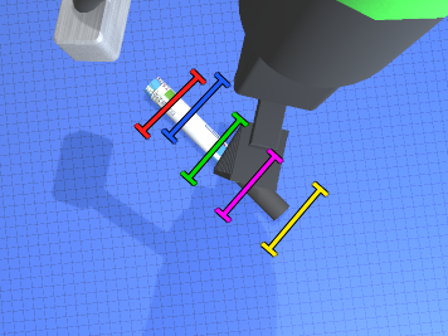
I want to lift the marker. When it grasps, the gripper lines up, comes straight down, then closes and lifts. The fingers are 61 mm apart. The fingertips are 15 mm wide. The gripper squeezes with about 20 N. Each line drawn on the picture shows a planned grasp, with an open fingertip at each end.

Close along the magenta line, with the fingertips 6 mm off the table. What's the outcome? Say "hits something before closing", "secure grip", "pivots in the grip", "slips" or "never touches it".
secure grip
